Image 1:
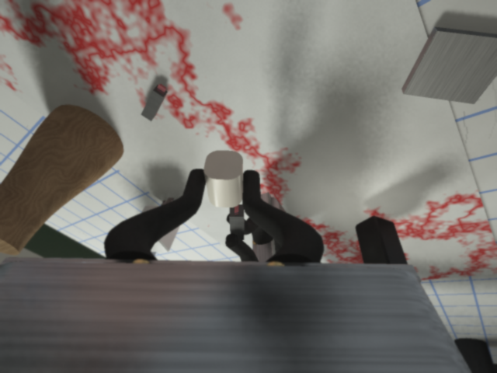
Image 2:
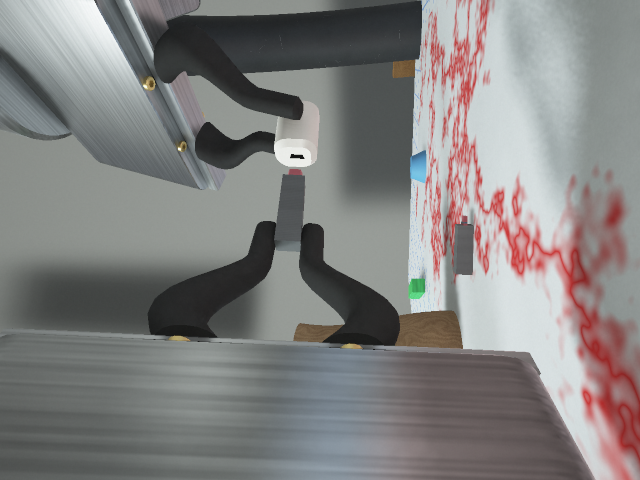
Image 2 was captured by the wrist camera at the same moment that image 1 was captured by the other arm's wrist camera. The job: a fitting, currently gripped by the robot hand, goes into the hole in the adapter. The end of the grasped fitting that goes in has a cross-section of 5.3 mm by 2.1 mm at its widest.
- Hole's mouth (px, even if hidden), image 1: [227, 194]
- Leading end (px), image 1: [236, 205]
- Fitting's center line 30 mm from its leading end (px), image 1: [237, 233]
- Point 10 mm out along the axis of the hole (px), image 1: [228, 206]
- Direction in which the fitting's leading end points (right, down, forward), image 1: [0.02, -0.62, -0.78]
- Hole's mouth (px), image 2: [296, 156]
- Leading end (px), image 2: [295, 170]
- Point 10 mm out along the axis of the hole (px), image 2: [294, 177]
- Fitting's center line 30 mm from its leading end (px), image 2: [288, 245]
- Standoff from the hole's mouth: 9.9 mm
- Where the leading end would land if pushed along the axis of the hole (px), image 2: [297, 149]
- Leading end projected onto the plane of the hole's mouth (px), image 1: [236, 194]
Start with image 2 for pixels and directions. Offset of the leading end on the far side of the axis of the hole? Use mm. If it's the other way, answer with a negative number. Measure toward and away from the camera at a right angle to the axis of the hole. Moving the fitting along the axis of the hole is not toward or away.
-4.1
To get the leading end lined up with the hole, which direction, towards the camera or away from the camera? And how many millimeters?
Away, 4.1 mm
